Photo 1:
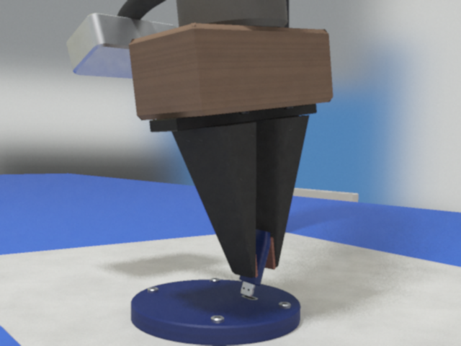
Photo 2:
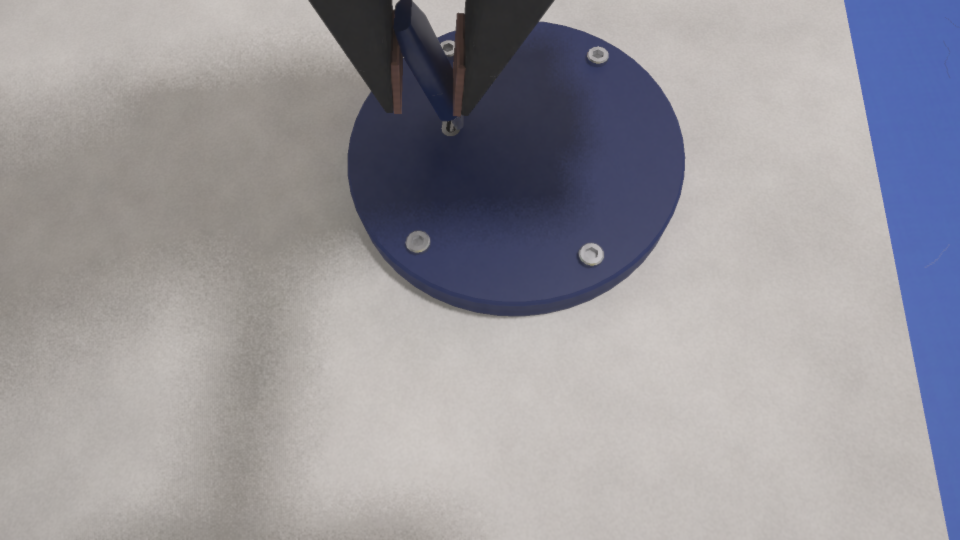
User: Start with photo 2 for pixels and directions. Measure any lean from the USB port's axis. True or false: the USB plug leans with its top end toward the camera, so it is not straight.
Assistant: False

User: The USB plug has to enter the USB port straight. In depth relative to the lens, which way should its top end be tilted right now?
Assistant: Toward the lens

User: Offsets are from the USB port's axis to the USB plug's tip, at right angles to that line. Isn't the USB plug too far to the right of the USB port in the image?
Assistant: Yes

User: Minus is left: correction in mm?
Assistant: -2 mm

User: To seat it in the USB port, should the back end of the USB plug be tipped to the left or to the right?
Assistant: right

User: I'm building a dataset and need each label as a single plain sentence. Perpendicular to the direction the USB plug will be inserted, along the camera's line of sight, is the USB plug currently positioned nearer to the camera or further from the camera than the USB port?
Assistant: It is positioned nearer to the camera.

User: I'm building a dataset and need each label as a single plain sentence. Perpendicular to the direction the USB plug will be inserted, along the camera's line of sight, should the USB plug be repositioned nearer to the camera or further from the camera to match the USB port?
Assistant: It should be repositioned further from the camera.

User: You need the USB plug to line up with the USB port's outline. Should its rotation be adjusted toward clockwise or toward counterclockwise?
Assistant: It should be adjusted toward clockwise.

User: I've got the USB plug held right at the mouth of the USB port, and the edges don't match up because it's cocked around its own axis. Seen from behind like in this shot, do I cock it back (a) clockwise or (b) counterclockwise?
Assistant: a

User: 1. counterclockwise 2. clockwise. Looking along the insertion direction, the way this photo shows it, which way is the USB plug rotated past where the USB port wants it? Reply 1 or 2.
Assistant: 1
